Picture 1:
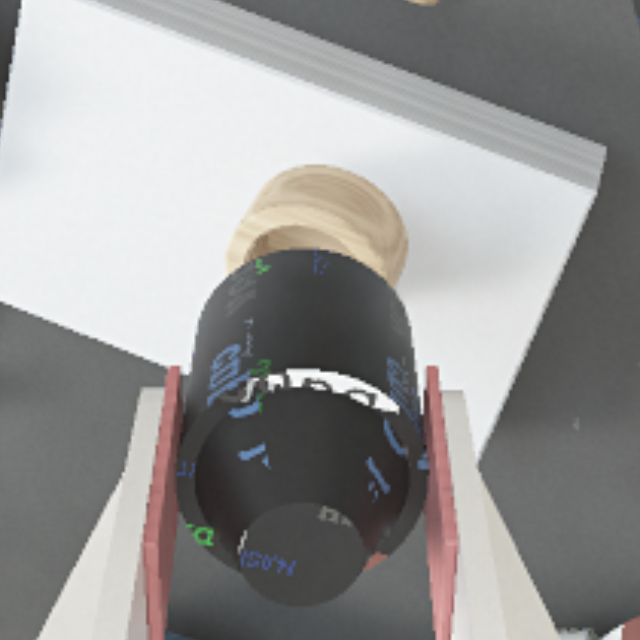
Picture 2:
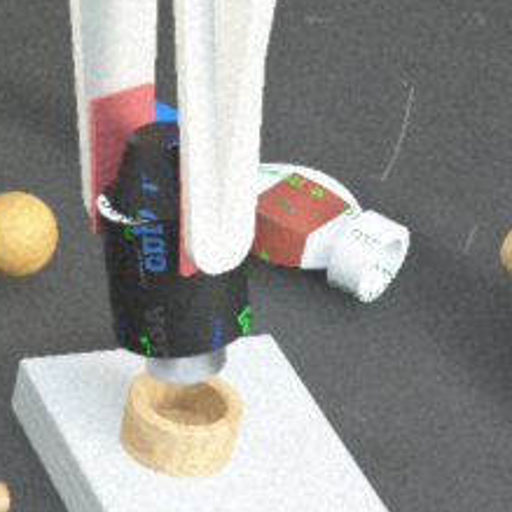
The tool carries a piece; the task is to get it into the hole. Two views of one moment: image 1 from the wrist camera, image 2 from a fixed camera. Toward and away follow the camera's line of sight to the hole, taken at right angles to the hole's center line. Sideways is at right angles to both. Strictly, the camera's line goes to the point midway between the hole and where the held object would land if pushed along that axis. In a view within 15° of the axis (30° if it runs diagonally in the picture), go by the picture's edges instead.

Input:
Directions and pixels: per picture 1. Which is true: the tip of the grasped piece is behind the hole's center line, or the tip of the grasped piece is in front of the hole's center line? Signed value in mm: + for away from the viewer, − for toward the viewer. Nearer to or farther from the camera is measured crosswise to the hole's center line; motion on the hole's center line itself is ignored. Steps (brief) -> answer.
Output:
Picture 1: tip at (304, 311), hole at (305, 280)
Picture 2: tip at (186, 365), hole at (186, 398)
Let g be the gap along the axis, d the offset away from picture 1's camera, and s the offset to the right in picture 1
s ≈ 1.8 mm
In picture 1 it looks 3.8 mm out along the axis: 0.63 g + 0.78 d - 0.01 s = 3.8
In picture 2 it looks -1.6 mm across the axis (right is positive): 0.92 d - 0.4 s = -1.6
Solving: g = 7.2 mm, d = -1.0 mm
Final answer: -1.0
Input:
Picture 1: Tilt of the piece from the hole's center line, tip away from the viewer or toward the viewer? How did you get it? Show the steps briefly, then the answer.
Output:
Tip at (304, 311)
50 mm back along its center line: (301, 543)
If it were straight, that would be at (168, 586)
The difference has a component of 78.8 px toward the viewer
At about 6.57 px/mm, that's 78.8 / 6.57 = 12.0 mm
Its tail end leans asin(12.0 / 50) = 14° that way, so its tip points away from the viewer
Final answer: Away
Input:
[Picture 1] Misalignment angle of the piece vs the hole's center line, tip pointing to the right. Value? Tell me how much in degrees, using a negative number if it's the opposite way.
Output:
-12
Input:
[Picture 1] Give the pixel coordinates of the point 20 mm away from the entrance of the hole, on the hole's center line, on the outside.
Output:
(260, 368)
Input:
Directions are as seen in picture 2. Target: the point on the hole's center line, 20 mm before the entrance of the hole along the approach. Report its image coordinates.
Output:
(206, 320)
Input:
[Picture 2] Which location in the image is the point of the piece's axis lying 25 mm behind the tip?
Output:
(174, 256)
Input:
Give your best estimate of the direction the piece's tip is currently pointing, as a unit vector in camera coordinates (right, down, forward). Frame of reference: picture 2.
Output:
[0.19, 0.83, 0.53]
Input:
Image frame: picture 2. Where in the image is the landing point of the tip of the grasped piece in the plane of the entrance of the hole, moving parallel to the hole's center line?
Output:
(179, 393)
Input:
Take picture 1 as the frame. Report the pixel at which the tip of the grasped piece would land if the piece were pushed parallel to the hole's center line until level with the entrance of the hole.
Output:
(319, 281)
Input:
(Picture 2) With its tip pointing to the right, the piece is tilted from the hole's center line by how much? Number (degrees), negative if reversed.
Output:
+18
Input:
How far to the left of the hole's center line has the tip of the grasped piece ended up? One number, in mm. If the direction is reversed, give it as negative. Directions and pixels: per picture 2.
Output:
+1.6
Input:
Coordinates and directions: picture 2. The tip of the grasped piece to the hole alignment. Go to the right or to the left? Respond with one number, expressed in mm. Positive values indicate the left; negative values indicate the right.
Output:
-1.6
